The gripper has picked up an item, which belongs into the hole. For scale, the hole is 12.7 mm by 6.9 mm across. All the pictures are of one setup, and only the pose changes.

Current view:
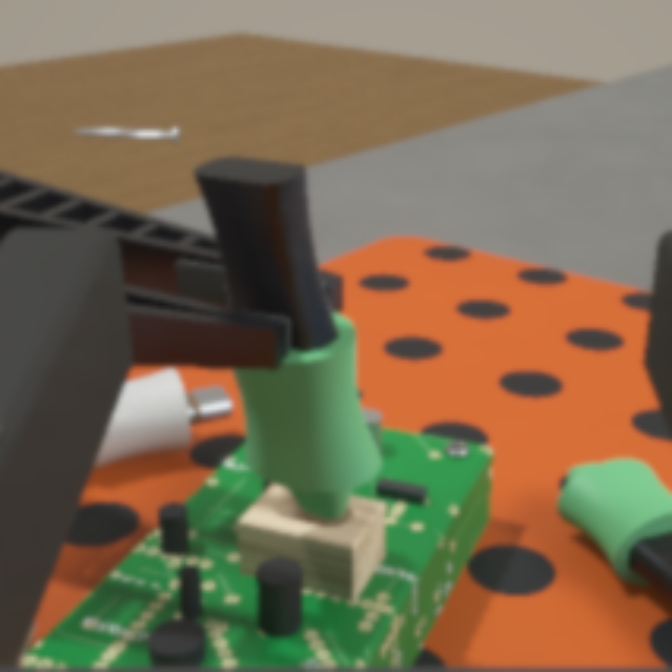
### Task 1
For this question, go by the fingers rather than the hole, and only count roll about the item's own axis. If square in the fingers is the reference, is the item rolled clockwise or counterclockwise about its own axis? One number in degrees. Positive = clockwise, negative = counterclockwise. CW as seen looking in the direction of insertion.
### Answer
20
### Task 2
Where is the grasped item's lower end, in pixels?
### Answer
[323, 508]
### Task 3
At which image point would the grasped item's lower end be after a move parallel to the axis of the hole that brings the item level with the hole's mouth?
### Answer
[323, 555]
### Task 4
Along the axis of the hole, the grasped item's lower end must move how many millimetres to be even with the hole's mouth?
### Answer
7.6 mm

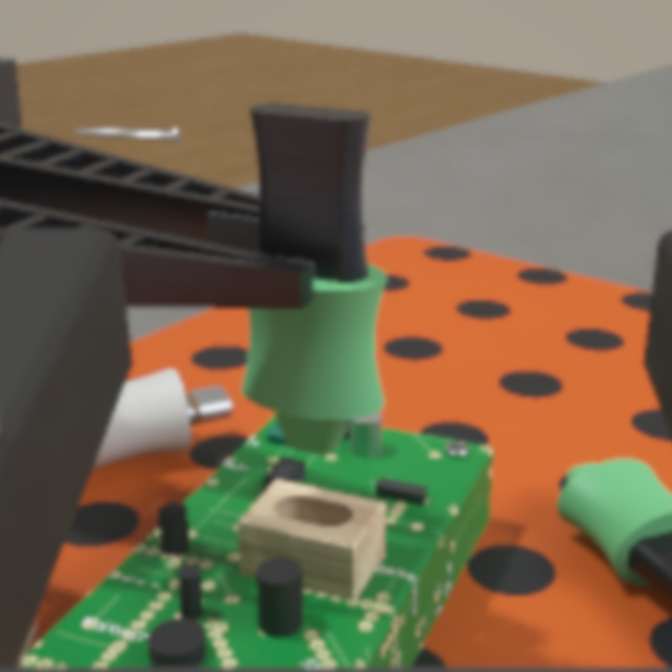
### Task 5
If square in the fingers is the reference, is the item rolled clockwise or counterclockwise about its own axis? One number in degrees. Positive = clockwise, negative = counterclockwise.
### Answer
0
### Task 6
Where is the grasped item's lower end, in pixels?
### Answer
[312, 447]
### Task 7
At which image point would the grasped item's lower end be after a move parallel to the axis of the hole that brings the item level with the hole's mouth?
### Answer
[313, 510]
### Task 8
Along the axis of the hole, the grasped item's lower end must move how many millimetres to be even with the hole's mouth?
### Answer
10.8 mm

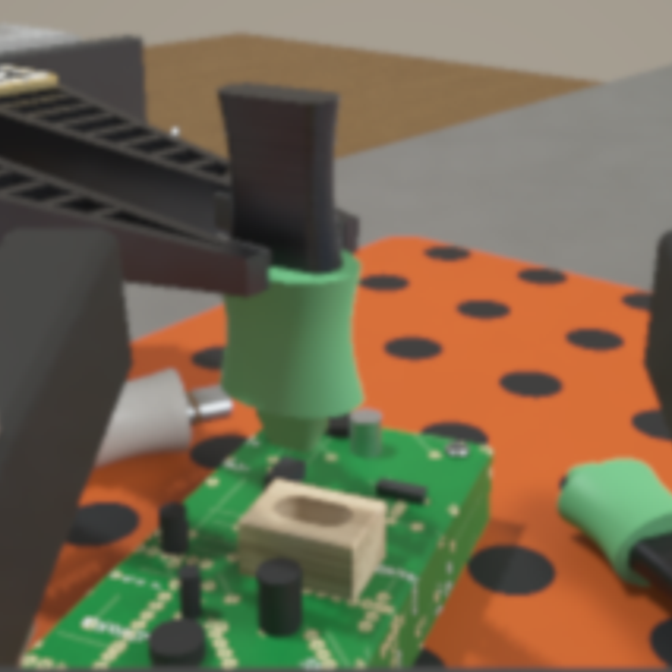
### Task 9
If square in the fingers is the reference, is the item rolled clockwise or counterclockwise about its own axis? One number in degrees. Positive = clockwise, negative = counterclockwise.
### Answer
-8
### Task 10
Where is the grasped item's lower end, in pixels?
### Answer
[293, 442]
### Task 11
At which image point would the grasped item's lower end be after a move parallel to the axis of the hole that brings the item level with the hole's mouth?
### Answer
[294, 532]
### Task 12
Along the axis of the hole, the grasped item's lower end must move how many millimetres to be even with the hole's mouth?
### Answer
14.8 mm

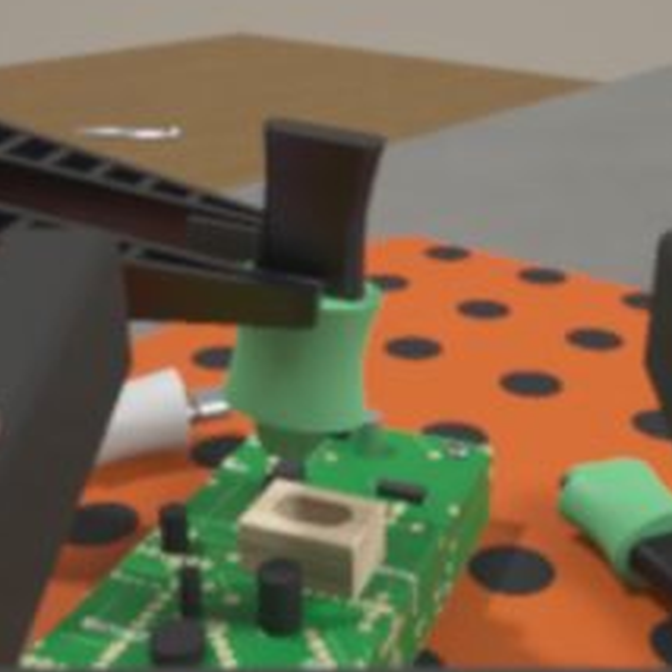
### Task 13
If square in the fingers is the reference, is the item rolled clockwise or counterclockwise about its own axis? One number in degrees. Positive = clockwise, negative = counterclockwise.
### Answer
0
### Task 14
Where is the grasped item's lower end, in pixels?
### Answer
[287, 453]
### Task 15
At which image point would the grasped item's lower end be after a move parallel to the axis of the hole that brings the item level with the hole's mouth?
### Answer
[288, 503]
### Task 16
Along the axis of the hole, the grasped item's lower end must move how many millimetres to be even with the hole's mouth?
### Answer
8.7 mm

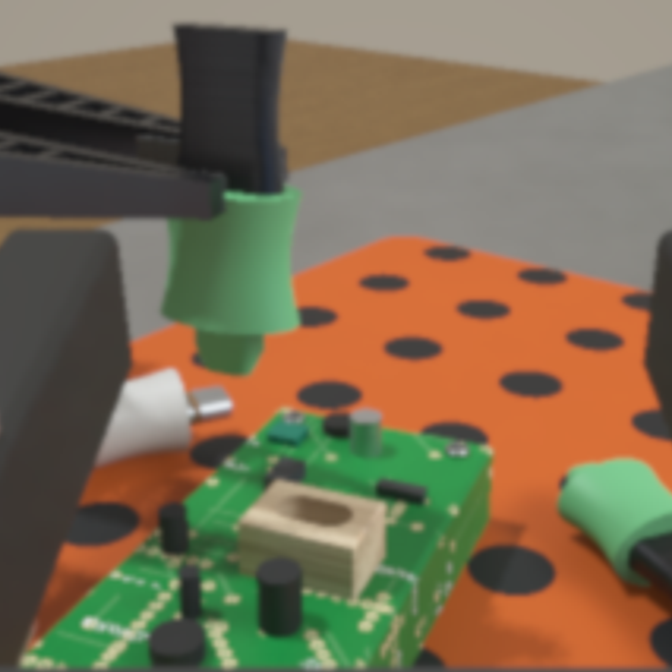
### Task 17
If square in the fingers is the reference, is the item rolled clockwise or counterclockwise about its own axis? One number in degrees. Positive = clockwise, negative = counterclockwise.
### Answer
0
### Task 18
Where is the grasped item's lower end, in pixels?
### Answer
[229, 370]
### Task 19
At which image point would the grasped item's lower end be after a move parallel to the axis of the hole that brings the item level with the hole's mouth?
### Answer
[233, 492]
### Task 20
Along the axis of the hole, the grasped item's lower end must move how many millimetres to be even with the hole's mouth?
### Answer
20.7 mm

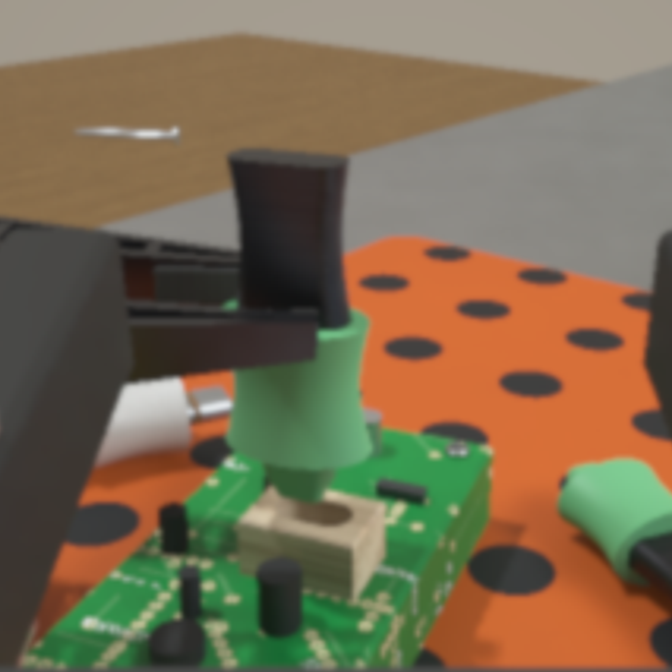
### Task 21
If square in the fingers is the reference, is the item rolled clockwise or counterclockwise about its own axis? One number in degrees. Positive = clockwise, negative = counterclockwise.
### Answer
22
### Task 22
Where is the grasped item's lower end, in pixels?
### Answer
[300, 494]
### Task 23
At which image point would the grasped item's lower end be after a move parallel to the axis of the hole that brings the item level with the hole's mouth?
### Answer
[300, 529]
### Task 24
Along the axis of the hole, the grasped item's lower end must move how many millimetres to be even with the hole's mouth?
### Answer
5.9 mm

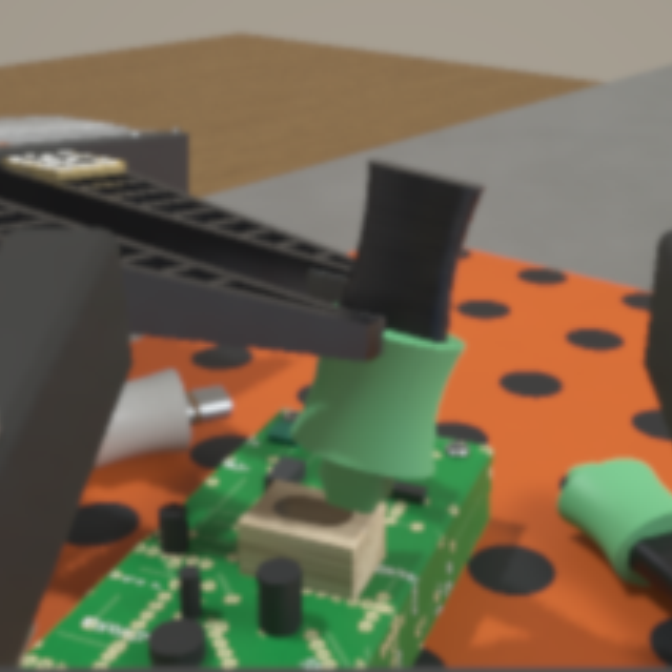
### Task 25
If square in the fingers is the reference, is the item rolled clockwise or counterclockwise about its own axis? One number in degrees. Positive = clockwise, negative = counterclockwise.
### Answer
-20
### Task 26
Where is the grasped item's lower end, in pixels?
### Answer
[349, 505]
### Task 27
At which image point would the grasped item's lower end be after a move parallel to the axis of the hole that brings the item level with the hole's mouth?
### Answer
[349, 525]
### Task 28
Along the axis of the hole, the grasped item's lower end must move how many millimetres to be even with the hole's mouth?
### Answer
3.4 mm

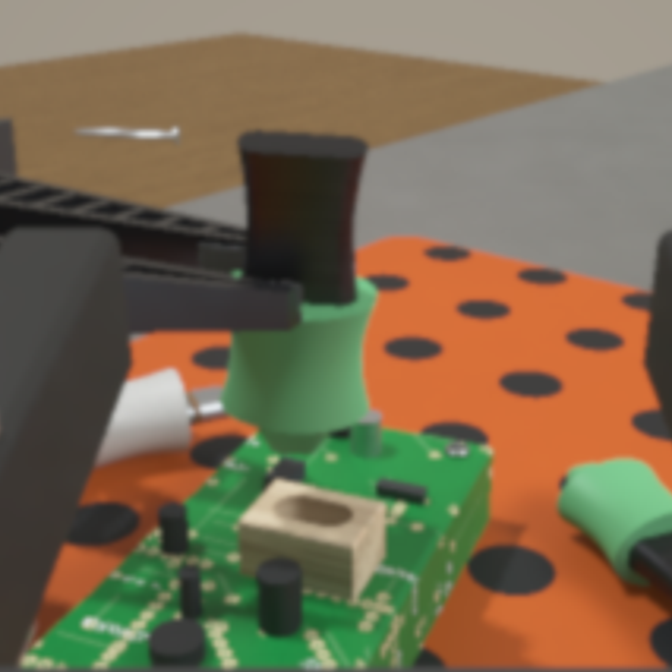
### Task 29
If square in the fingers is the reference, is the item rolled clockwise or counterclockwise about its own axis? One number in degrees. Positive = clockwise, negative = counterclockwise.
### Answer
-22
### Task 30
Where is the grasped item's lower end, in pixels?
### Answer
[293, 446]
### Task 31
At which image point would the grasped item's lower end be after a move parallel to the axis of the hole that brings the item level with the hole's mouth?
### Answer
[294, 499]
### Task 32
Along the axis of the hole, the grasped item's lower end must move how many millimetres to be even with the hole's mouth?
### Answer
9.2 mm
